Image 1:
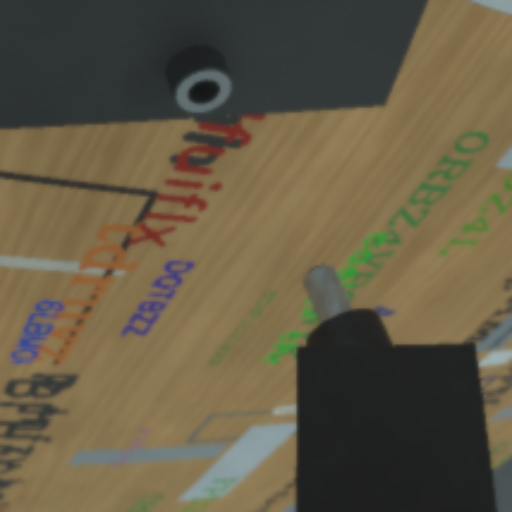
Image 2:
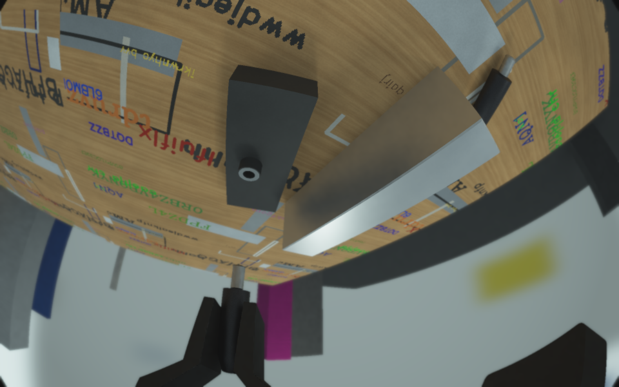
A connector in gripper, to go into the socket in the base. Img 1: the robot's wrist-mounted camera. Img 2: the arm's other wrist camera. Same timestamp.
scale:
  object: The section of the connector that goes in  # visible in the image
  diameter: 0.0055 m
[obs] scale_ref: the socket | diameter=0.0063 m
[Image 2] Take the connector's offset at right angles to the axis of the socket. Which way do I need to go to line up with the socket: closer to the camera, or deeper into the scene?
Closer to the camera.

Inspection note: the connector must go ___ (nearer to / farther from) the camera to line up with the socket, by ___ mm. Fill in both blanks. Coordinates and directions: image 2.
Nearer to, 6 mm

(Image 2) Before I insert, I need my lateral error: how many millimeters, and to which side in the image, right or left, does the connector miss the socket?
2 mm, right
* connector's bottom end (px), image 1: [317, 272]
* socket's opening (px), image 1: [203, 91]
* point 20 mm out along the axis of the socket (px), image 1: [233, 170]
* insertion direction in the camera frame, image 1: [-0.33, -0.65, 0.68]
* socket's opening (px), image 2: [248, 174]
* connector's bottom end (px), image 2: [239, 265]
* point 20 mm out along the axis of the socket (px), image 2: [242, 209]
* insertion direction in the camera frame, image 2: [0.00, -0.83, 0.55]
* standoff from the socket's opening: 44 mm
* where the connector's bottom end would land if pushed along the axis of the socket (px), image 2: [252, 182]
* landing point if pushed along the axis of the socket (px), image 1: [237, 81]

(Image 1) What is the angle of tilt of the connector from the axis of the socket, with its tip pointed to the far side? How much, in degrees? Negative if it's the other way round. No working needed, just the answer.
0
